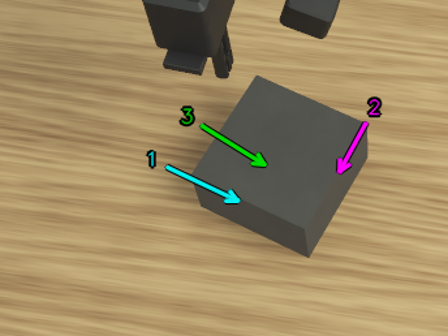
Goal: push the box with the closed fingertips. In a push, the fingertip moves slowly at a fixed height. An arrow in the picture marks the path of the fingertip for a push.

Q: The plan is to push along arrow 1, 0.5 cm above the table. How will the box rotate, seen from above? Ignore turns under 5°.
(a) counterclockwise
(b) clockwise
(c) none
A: a
